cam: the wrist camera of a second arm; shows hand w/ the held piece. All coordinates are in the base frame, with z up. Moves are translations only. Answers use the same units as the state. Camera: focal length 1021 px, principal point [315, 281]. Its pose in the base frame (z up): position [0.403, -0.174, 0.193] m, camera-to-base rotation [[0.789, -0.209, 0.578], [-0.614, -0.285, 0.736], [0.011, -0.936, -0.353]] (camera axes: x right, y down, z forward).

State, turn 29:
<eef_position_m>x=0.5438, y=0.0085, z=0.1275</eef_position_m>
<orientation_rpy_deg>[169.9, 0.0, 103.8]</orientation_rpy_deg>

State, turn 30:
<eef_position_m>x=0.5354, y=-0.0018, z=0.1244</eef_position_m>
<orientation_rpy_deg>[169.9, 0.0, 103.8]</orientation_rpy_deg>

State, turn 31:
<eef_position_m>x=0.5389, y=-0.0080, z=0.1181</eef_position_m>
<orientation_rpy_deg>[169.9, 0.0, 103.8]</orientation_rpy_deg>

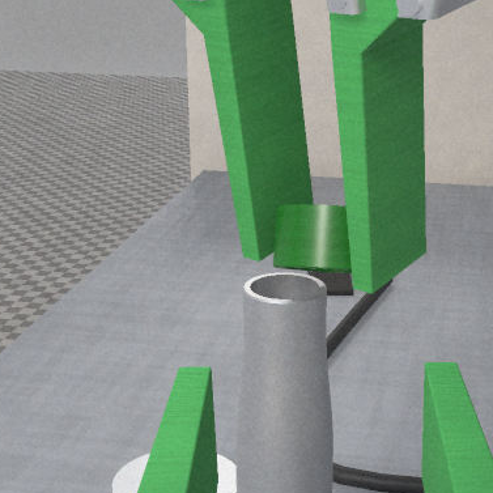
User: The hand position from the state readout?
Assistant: x=0.5389, y=-0.0080, z=0.1181
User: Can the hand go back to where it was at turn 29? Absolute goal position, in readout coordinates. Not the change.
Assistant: x=0.5438, y=0.0085, z=0.1275
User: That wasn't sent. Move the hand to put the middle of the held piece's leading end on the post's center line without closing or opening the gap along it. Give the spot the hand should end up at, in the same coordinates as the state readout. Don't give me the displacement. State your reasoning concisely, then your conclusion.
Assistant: Now at x=0.5389, y=-0.0080, z=0.1181
Move by x=-0.0040, y=0.0116, z=0.0000
x: 0.5389 - 0.0040 = 0.5349
y: -0.0080 + 0.0116 = 0.0036
z: 0.1181 + 0.0000 = 0.1181
Final answer: x=0.5349, y=0.0036, z=0.1181
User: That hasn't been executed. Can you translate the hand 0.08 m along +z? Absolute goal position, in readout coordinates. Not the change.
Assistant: x=0.5389, y=-0.0080, z=0.1981
